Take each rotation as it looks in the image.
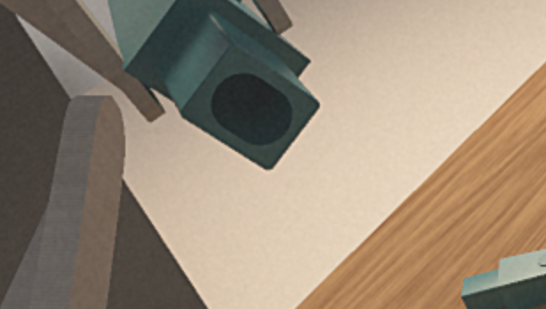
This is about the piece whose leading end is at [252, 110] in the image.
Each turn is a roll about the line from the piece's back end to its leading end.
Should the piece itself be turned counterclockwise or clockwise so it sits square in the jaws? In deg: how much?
Clockwise, 20°
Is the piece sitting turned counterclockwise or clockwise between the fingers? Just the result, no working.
Counterclockwise
